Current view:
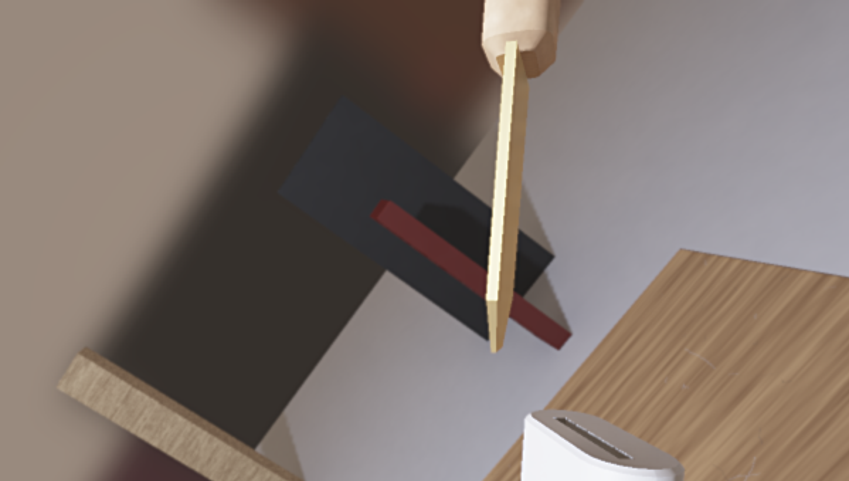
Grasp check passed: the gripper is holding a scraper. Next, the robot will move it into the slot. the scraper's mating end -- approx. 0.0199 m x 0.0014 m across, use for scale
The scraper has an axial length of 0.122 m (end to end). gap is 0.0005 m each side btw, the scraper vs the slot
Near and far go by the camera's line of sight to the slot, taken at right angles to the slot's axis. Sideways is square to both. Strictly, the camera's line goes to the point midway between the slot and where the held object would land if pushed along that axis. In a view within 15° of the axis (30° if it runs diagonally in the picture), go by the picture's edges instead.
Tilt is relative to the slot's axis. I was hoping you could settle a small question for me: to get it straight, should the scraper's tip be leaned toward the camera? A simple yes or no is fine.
No

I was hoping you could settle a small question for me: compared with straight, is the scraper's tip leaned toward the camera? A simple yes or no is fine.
Yes

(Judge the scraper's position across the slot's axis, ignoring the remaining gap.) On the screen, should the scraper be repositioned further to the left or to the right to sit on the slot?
It should be repositioned further to the right.

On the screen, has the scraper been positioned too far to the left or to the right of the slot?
It has been positioned too far to the left.

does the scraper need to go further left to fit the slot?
no
